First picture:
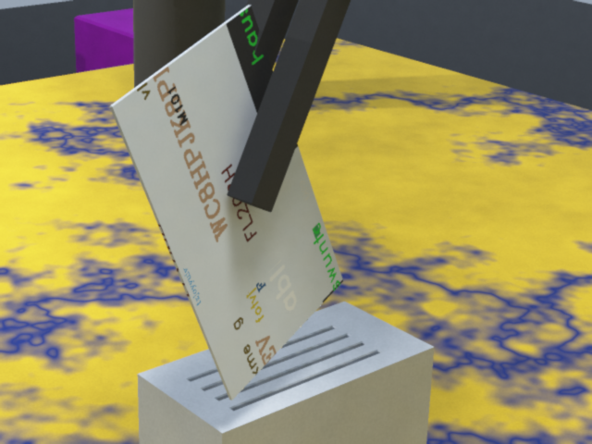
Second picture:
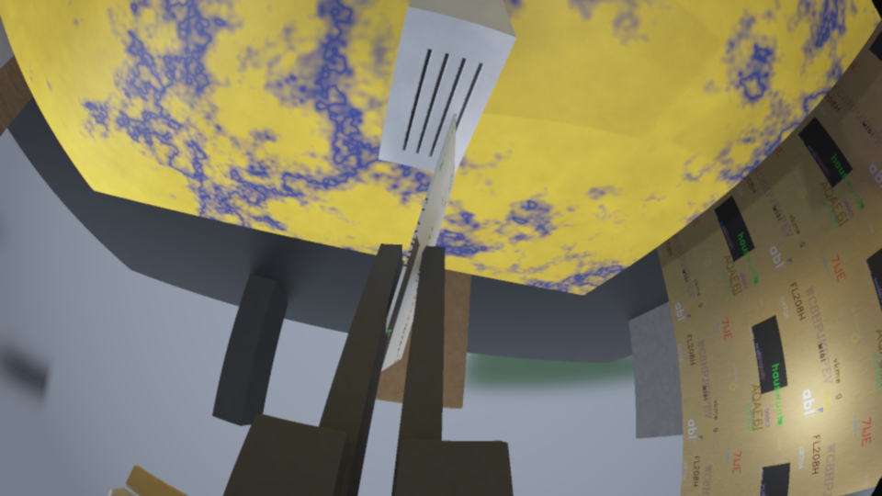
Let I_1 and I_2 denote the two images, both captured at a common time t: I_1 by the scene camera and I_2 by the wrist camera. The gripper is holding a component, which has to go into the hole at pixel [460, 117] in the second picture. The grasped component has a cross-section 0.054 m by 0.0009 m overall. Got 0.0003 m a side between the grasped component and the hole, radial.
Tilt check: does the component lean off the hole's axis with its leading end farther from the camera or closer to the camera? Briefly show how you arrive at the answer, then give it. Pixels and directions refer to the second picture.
If it were straight, the component would be seen about 42° from end-on
It's seen about 59° from end-on
Its tail end leans 59 - 42 = 17° farther from the camera, so its leading end points closer to the camera
=> Closer

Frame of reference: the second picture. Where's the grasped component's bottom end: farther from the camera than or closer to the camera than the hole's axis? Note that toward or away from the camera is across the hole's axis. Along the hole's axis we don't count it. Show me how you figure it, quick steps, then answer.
The second picture: leading end at (454, 153), hole at (460, 117)
The first picture: leading end at (289, 337), hole at (309, 378)
Let g be the gap along the axis, d the offset away from the second picture's camera, and s the offset to the right in the second picture
s ≈ -1.5 mm
In the second picture it looks 15.5 mm out along the axis: 0.57 g + 0.82 d + 0.01 s = 15.5
In the first picture it looks 10.8 mm out along the axis: 0.87 g - 0.4 d - 0.27 s = 10.8
Solving: g = 15.6 mm, d = 8.0 mm
=> Farther

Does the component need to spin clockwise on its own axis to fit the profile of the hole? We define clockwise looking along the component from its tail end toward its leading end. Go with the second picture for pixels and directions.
Yes

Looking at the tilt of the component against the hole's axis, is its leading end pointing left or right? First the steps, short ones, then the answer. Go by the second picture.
Leading end at (454, 153)
50 mm back along its center line: (418, 270)
If it were straight, that would be at (445, 261)
The difference has a component of 28.3 px left
At about 2.95 px/mm, that's 28.3 / 2.95 = 9.6 mm
Its tail end leans asin(9.6 / 50) = 11° that way, so its leading end points right
=> Right
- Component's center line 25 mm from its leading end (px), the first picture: (261, 262)
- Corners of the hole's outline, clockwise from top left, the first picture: (233, 406), (375, 350), (378, 352), (236, 409)
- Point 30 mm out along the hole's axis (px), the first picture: (312, 281)
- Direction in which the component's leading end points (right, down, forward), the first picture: [0.30, 0.84, 0.45]
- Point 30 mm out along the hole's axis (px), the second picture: (457, 164)
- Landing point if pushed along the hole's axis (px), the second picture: (455, 131)
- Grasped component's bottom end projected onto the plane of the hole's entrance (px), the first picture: (288, 387)

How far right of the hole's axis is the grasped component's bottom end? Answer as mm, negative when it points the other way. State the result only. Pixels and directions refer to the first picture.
-5.8
